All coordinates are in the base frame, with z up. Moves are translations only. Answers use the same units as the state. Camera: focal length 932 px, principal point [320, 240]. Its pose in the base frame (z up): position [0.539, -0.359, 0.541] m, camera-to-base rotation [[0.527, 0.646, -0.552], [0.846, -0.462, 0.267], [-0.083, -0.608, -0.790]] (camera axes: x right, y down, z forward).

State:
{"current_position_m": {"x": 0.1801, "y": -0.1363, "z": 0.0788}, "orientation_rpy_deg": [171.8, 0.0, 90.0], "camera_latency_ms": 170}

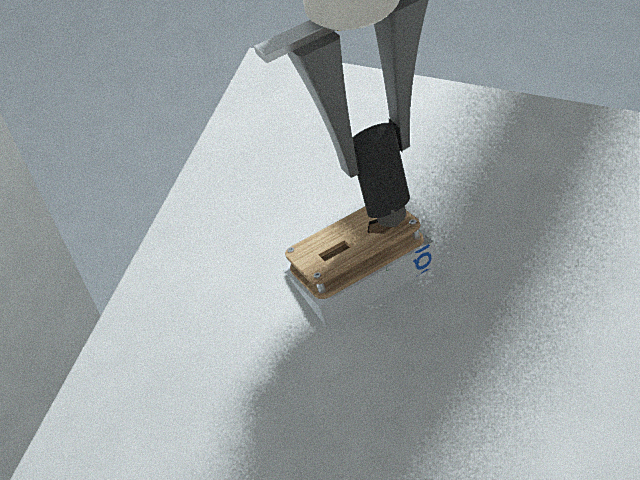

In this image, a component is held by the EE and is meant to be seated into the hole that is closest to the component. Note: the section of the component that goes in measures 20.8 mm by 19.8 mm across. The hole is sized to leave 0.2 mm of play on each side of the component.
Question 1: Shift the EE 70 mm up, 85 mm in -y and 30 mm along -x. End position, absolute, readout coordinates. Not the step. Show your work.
Now at {"x": 0.1801, "y": -0.1363, "z": 0.0788}
Move by {"x": -0.0300, "y": -0.0850, "z": 0.0700}
x: 0.1801 - 0.0300 = 0.1501
y: -0.1363 - 0.0850 = -0.2213
z: 0.0788 + 0.0700 = 0.1488
Answer: {"x": 0.1501, "y": -0.2213, "z": 0.1488}
